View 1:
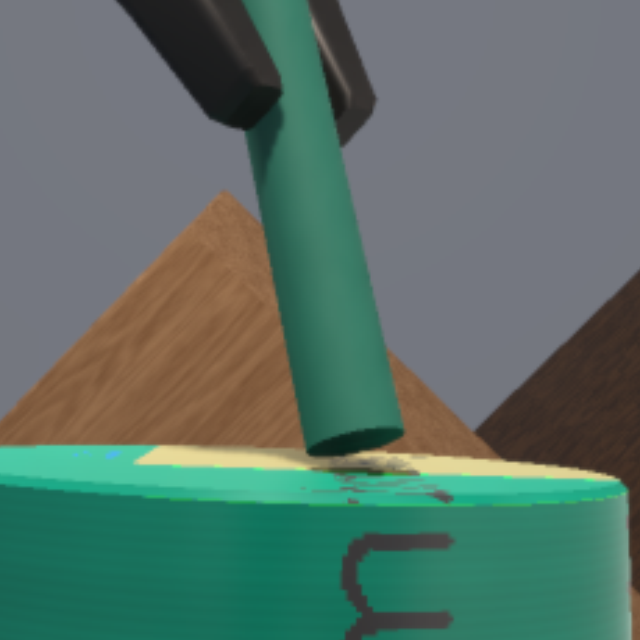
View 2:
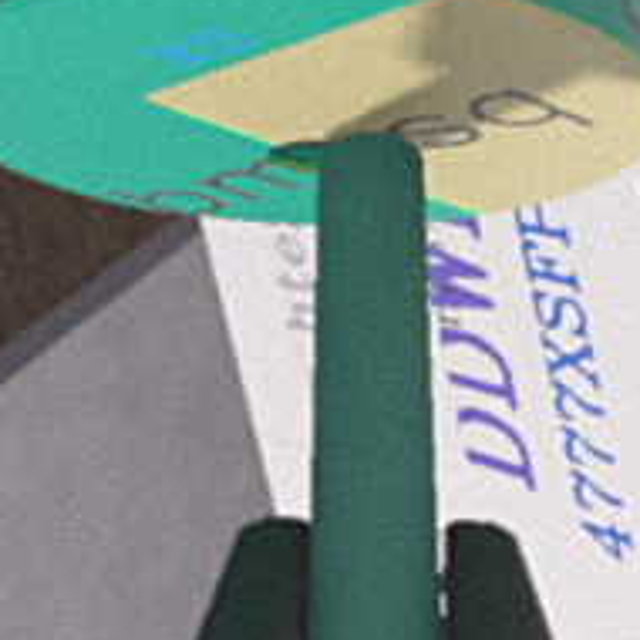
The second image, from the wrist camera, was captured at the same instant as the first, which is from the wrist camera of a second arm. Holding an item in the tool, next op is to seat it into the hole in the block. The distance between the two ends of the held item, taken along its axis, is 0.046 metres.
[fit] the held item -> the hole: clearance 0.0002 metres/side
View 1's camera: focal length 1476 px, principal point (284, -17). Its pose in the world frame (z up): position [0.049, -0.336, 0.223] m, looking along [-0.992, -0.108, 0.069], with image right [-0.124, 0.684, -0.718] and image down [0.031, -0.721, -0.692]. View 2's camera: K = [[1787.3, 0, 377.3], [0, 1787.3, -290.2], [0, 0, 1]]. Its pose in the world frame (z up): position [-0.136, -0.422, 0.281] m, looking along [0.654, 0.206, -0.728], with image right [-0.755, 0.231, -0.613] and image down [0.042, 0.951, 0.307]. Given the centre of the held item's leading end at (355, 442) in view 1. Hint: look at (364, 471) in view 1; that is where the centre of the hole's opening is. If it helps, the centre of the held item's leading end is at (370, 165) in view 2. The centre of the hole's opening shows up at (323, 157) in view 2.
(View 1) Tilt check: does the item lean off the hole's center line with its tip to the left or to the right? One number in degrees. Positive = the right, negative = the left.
13
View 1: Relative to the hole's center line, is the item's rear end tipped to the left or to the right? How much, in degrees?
Left, 13 degrees
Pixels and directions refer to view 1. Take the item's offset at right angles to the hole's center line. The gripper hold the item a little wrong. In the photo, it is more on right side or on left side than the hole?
Left side
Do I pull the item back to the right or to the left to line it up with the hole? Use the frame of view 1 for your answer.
right
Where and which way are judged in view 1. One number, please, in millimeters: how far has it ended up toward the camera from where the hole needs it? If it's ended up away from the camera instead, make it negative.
-5.0 mm
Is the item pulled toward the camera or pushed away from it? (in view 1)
pushed
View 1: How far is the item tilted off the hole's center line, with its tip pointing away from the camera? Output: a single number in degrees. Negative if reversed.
-15
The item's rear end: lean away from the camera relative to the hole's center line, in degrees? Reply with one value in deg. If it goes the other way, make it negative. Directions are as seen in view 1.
15
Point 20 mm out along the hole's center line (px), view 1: (369, 177)
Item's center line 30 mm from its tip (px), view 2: (374, 623)
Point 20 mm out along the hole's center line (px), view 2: (308, 467)
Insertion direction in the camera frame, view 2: [0.03, -0.85, 0.53]
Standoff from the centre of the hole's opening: 0.16 cm
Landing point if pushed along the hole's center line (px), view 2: (371, 141)
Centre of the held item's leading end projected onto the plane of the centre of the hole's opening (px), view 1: (355, 466)
